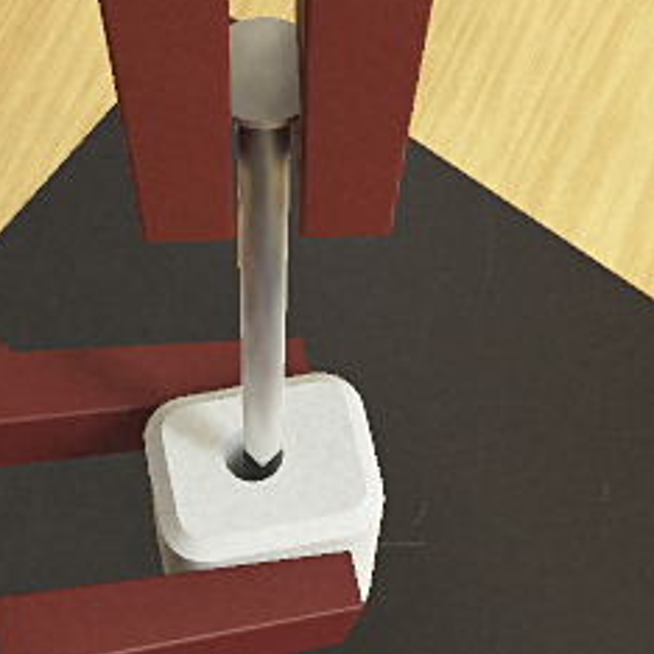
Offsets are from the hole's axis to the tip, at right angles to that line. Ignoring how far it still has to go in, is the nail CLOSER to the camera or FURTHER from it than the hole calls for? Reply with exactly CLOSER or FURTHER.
CLOSER

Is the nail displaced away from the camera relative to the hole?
No

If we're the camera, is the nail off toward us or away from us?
toward us

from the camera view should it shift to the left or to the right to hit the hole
to the left

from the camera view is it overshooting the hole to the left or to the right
to the right
